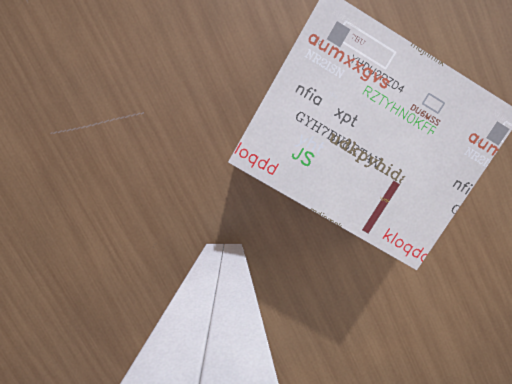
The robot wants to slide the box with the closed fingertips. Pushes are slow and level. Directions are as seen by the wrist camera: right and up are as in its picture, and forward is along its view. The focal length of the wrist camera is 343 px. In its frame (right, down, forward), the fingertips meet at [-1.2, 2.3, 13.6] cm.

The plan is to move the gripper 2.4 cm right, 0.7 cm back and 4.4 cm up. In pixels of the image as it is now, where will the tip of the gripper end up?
[286, 134]

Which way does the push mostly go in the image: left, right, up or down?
up

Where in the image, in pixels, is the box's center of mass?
[353, 138]

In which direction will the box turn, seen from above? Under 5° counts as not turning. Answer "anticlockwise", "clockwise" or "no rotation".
clockwise

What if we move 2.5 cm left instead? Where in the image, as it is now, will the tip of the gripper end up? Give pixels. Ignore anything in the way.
[160, 248]

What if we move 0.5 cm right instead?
[236, 248]
